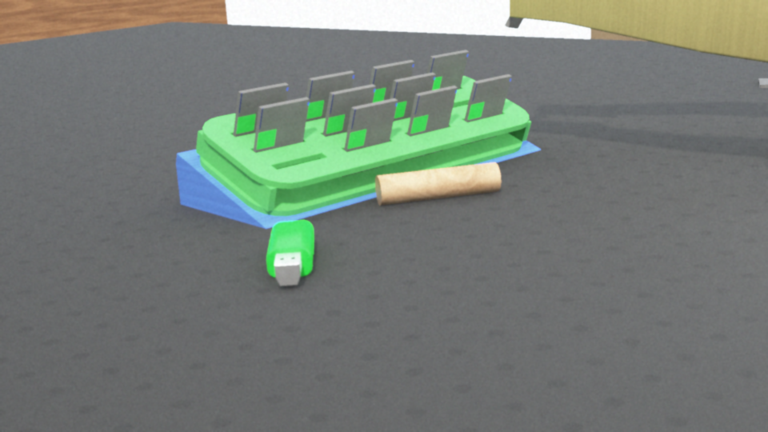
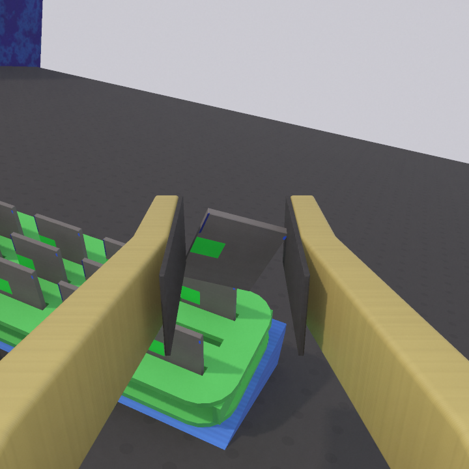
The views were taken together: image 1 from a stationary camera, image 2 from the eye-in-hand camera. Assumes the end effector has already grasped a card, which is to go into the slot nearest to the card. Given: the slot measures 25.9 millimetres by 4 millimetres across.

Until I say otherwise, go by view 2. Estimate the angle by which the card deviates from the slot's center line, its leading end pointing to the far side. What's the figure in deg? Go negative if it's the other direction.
12

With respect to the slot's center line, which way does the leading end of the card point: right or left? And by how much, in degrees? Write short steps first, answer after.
Leading end at (214, 281)
30 mm back along its center line: (246, 225)
If it were straight, that would be at (214, 207)
The difference has a component of 30.6 px right
At about 3.5 px/mm, that's 30.6 / 3.5 = 8.7 mm
Its back end leans asin(8.7 / 30) = 17° that way, so its leading end points left
Answer: 17° left

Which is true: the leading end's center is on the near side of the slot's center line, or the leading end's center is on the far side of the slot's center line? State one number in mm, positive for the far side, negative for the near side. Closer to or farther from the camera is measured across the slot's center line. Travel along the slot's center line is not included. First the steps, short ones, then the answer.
View 2: leading end at (214, 281), slot at (191, 331)
View 1: leading end at (511, 27), slot at (462, 103)
Let g be the gap along the axis, d the offset away from view 2's camera, and s the offset to the right in view 2
s ≈ 8.4 mm
In view 2 it looks 15.7 mm out along the axis: 0.64 g + 0.77 d - 0.02 s = 15.7
In view 1 it looks 38.6 mm out along the axis: 0.92 g + 0.08 d + 0.39 s = 38.6
Solving: g = 39.5 mm, d = -12.2 mm
Answer: -12.2

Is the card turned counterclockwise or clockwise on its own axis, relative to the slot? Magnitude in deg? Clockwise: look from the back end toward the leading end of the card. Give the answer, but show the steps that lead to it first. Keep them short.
Across its leading end, its midline runs from (178, 273) to (249, 289)
Matched to the slot, that would run from (183, 261) to (245, 301)
So it's rolled about 24° counterclockwise
Answer: 24° counterclockwise
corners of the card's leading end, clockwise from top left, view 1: (503, 25), (514, 27), (518, 29), (508, 27)
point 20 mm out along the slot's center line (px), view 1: (471, 64)
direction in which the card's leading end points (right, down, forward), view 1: [-0.46, 0.85, 0.27]
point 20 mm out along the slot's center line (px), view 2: (190, 296)
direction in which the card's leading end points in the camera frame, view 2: [-0.33, 0.59, 0.73]
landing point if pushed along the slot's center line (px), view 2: (214, 356)
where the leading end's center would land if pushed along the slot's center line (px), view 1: (491, 104)

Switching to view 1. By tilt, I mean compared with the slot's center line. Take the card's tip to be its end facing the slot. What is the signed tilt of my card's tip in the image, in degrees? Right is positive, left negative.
-15°

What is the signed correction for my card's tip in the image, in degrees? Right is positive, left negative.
15°
